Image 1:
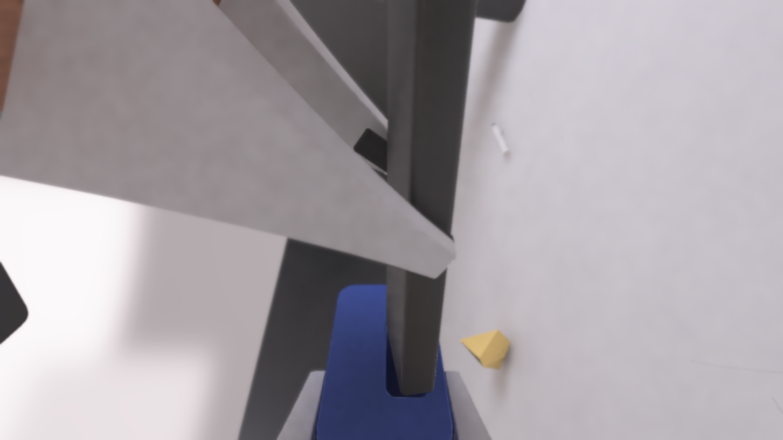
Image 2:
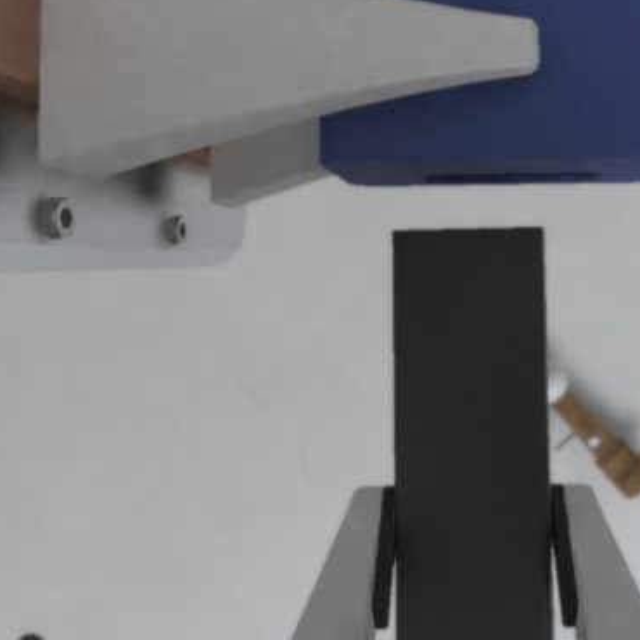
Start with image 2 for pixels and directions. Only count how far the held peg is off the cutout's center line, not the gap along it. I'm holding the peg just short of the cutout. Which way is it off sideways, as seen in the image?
Left.
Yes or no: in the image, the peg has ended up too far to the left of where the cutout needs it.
Yes
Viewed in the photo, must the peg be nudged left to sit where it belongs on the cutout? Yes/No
No
